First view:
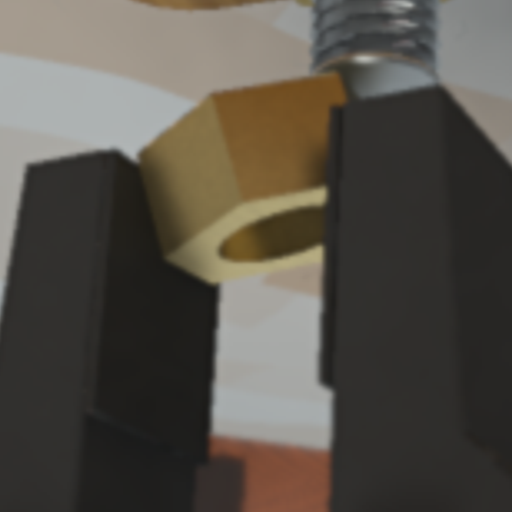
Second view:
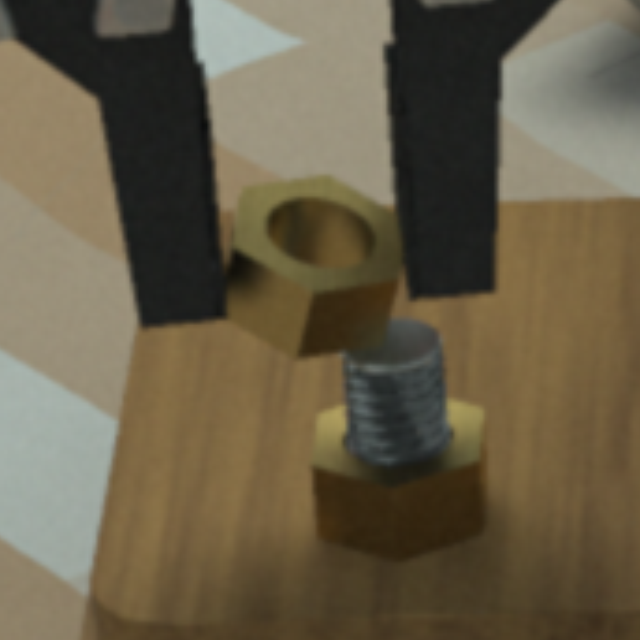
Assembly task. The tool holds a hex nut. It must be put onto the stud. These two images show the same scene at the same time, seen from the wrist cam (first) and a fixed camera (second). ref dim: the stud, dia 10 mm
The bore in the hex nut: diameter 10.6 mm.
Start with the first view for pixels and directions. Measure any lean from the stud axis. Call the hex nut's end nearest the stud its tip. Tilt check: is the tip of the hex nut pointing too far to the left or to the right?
left

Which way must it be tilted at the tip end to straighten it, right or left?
right

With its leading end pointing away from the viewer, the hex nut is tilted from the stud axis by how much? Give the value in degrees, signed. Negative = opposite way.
-2

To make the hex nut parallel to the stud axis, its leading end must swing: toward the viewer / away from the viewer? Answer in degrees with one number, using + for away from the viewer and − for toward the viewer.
2

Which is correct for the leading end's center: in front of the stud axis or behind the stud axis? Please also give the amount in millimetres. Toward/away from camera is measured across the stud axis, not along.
1 mm behind

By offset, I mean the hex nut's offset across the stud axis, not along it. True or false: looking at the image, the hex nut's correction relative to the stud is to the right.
True

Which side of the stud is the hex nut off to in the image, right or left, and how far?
Left, 9 mm
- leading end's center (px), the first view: (257, 129)
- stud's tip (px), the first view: (374, 89)
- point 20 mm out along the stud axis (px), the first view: (371, 345)
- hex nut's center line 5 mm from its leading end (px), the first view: (275, 190)
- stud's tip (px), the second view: (391, 341)
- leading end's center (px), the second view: (303, 301)
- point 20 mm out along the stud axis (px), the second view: (378, 158)
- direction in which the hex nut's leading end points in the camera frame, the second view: [-0.24, 0.82, 0.52]
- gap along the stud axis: 3 mm
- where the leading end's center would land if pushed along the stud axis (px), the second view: (305, 331)
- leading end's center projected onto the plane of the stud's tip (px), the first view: (258, 88)
